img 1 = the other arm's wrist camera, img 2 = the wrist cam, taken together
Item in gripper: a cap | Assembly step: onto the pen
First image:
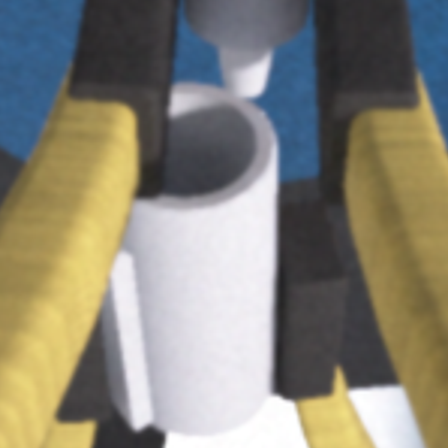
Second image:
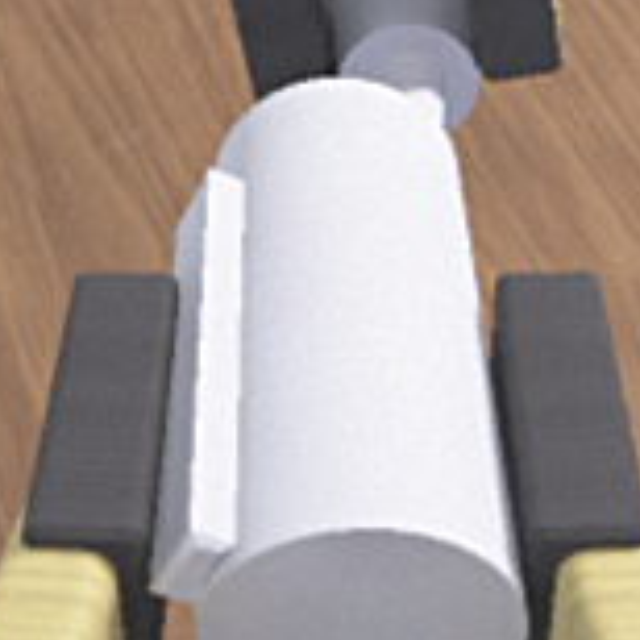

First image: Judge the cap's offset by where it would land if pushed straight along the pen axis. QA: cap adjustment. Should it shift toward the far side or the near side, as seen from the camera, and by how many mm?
Far side, 2 mm
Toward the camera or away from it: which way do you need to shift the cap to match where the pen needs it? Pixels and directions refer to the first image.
Away
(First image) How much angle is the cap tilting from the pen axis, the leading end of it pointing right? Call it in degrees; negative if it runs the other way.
-2
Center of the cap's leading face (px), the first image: (185, 143)
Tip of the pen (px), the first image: (244, 83)
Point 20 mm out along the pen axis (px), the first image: (240, 213)
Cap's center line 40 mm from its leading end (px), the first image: (199, 359)
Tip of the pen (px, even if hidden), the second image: (412, 149)
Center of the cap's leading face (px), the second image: (336, 179)
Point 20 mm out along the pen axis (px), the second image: (423, 308)
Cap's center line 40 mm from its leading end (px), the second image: (357, 578)
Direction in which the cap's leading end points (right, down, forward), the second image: [-0.03, -0.46, 0.89]
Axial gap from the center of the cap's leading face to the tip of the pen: 6 mm
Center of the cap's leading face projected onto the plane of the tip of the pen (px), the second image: (336, 133)
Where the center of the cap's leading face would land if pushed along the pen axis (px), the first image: (184, 99)
